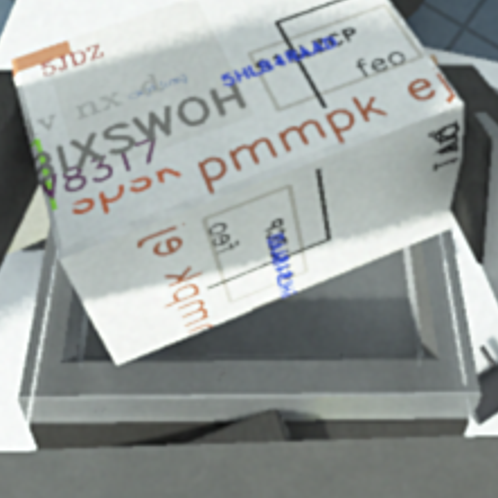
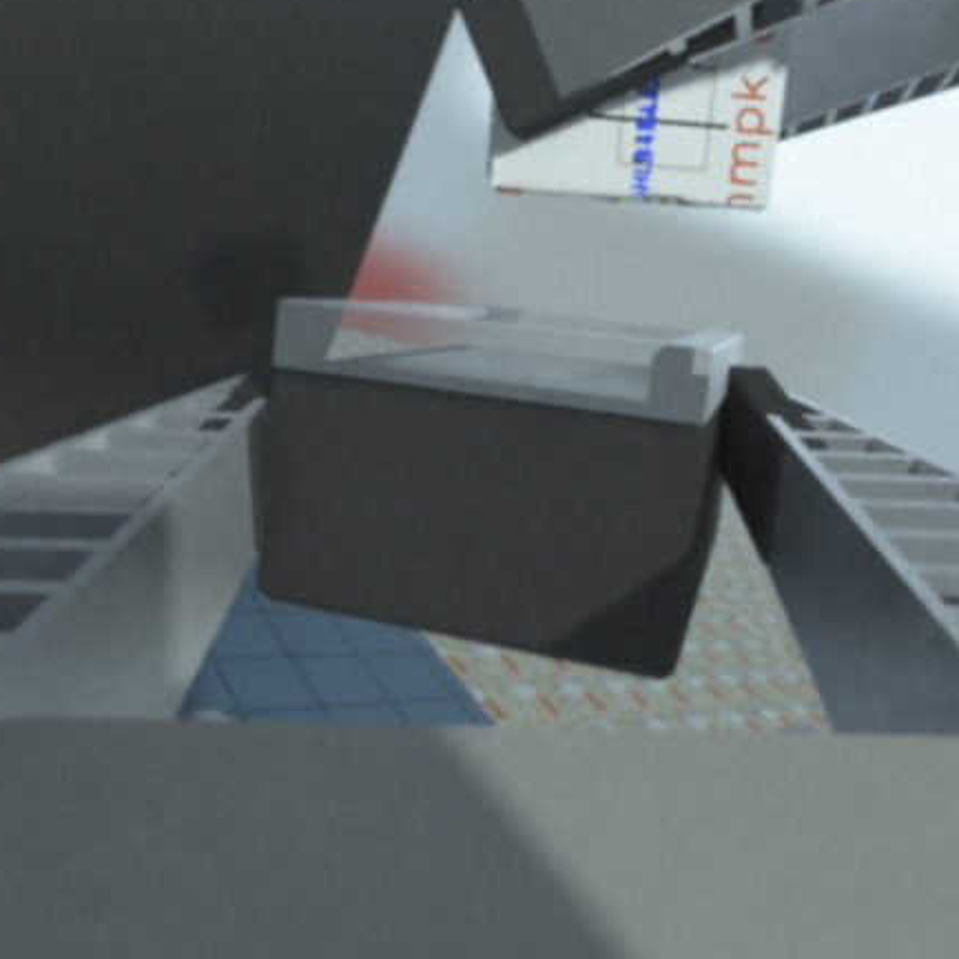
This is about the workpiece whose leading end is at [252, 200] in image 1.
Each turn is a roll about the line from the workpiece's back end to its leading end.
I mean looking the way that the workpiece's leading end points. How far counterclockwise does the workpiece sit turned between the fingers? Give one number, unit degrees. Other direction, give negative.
+18.6

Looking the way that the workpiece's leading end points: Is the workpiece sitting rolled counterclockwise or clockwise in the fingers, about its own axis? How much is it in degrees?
Counterclockwise, 18.6 degrees

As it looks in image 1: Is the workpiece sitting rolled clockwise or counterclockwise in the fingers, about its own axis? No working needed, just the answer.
Counterclockwise

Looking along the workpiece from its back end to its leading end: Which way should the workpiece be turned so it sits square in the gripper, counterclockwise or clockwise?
Clockwise
